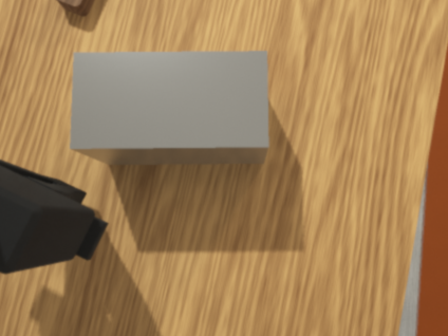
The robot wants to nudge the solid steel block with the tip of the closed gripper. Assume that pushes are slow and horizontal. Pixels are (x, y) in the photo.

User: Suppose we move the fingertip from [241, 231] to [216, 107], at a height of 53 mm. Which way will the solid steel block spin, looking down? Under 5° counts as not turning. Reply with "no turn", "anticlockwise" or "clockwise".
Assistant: anticlockwise
